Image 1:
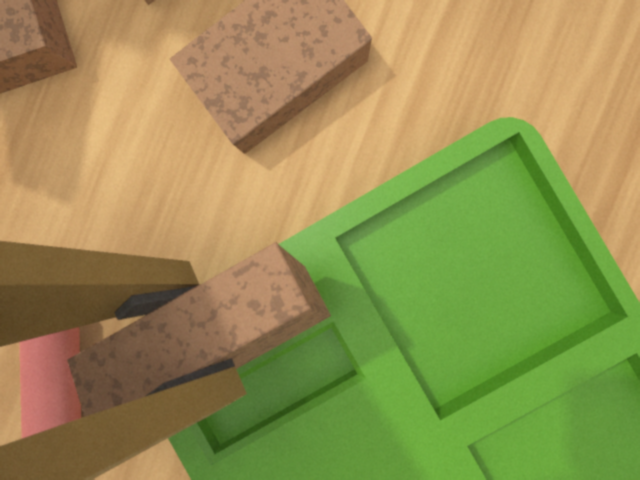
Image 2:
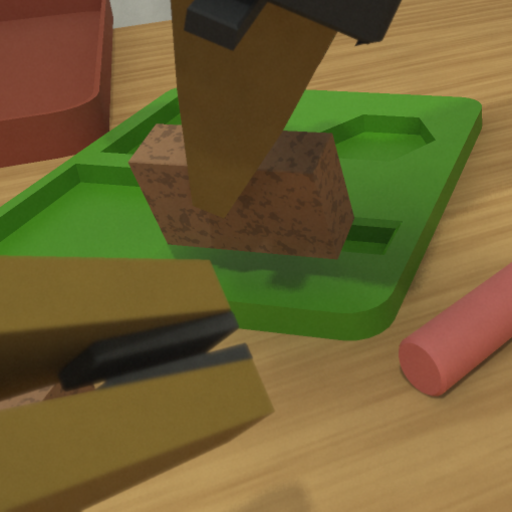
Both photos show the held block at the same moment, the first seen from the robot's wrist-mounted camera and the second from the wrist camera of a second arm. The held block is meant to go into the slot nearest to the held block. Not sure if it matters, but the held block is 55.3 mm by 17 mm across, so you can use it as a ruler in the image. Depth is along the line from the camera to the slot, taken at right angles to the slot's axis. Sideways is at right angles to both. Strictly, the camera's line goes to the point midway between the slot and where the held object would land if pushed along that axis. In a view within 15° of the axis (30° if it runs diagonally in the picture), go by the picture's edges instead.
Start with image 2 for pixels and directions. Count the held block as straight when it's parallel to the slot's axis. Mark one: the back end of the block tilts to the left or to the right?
left

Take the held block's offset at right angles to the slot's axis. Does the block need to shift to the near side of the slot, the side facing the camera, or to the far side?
far

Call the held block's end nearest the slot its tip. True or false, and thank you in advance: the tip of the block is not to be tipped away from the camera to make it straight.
True

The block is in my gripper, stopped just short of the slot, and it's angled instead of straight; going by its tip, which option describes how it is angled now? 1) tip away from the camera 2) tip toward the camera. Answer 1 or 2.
1

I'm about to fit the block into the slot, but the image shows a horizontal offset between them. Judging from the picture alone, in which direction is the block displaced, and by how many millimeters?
Left, 14.7 mm.
